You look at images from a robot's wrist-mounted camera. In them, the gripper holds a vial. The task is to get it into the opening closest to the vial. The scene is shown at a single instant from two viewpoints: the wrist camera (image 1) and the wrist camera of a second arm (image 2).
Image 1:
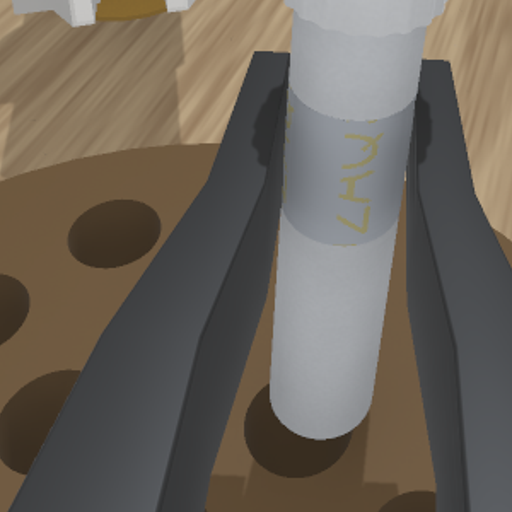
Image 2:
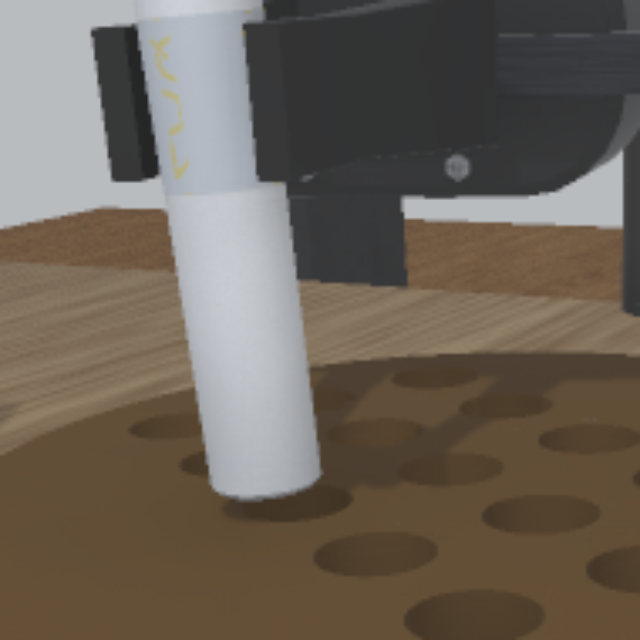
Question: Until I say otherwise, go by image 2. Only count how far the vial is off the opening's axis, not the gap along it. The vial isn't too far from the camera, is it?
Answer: No, it isn't.
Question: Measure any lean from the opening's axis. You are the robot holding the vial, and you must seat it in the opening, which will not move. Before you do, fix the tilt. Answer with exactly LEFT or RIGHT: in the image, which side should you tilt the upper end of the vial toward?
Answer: RIGHT
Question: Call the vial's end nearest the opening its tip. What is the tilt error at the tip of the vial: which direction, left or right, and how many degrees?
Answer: Right, 2°
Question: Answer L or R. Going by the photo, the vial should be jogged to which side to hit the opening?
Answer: R
